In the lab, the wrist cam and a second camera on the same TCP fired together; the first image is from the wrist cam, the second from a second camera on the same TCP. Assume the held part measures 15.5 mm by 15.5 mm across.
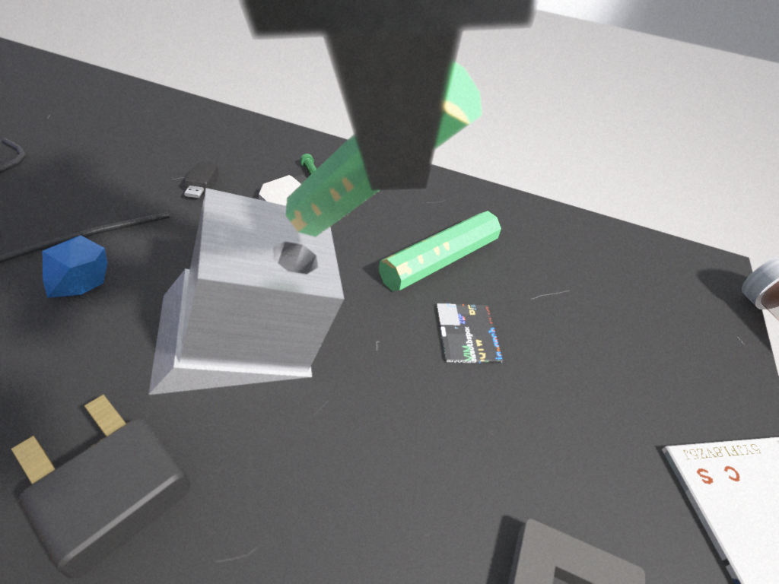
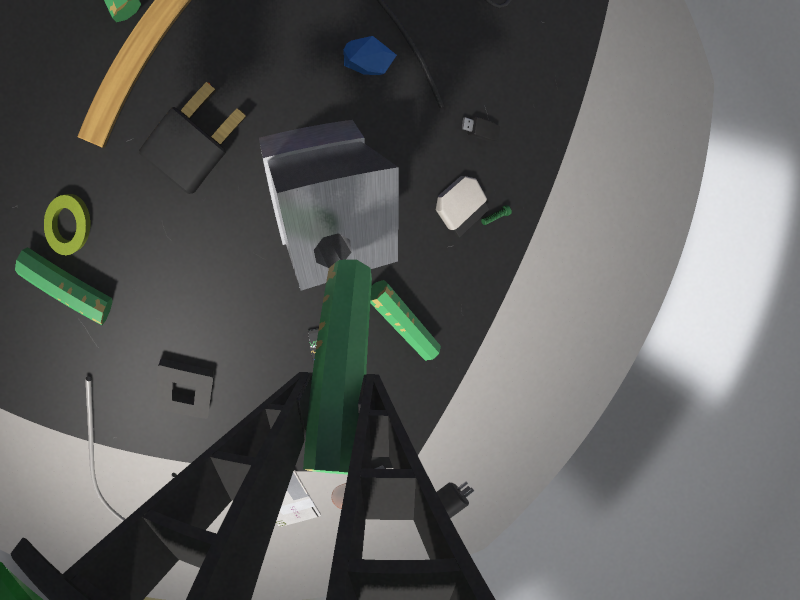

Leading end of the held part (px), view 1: (307, 213)
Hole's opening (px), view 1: (295, 257)
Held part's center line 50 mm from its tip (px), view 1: (402, 134)
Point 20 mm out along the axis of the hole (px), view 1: (312, 212)
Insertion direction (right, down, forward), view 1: [-0.39, 0.68, 0.61]
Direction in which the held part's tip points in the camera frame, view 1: [-0.60, 0.27, 0.75]
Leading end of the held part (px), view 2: (350, 273)
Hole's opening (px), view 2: (333, 251)
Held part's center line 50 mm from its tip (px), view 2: (337, 407)
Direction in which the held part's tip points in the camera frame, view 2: [0.00, -0.83, 0.56]
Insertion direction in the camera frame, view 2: [-0.43, -0.64, 0.64]
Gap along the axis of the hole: 18.2 mm
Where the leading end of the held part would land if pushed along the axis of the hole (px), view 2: (336, 248)
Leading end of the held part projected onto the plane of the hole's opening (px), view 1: (292, 253)
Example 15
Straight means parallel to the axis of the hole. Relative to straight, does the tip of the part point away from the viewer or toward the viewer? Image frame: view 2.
toward
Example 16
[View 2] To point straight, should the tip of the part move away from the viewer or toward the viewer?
away
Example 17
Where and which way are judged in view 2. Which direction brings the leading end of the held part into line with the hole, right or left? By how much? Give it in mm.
Left, 1.8 mm
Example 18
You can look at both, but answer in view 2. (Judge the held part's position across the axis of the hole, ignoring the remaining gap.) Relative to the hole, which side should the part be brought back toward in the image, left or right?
Left
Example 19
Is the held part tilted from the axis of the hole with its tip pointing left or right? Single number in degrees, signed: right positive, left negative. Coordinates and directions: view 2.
27
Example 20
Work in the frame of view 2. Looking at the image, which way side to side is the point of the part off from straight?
Right
